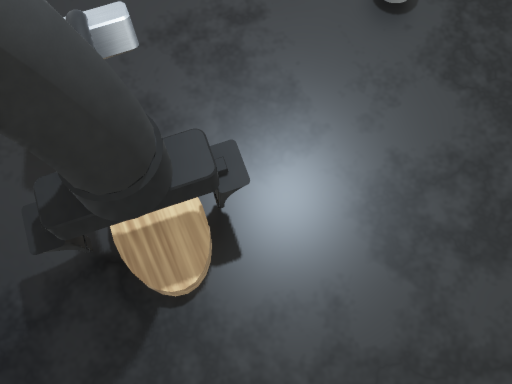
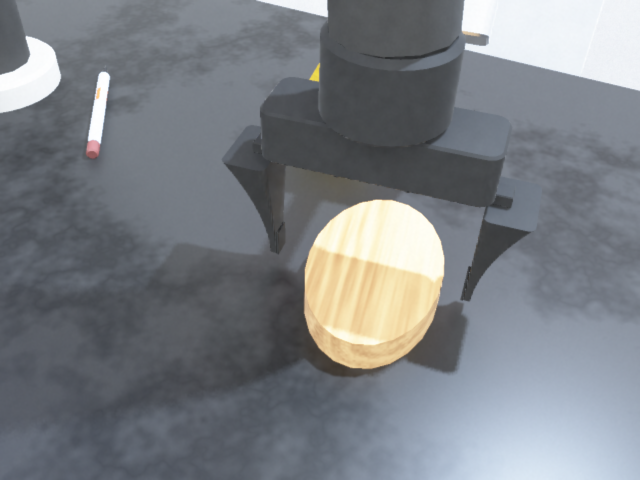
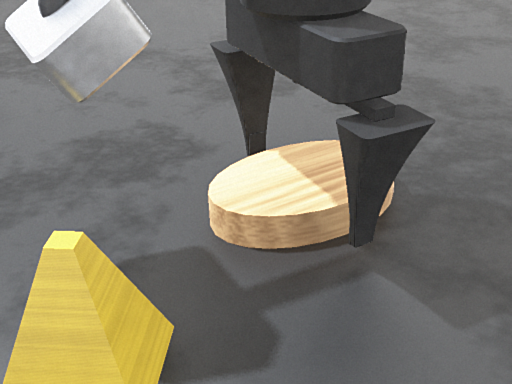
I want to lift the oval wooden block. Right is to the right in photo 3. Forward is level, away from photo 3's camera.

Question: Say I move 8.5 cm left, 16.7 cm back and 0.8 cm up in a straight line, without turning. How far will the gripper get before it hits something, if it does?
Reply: About 2.4 cm
